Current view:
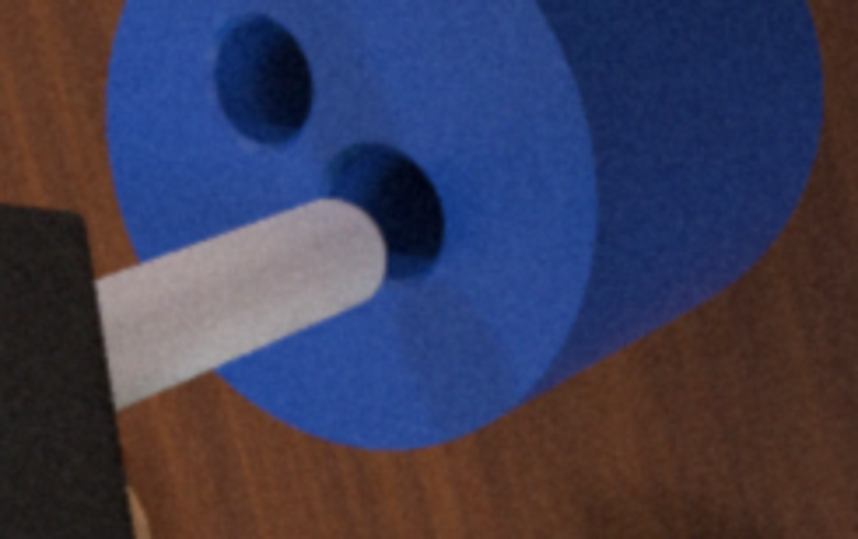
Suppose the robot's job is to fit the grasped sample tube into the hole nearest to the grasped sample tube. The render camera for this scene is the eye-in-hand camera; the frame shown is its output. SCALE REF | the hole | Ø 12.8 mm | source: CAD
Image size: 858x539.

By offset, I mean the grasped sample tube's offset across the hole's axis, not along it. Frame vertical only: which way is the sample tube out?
Toward the bottom
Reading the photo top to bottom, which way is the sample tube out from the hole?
Toward the bottom
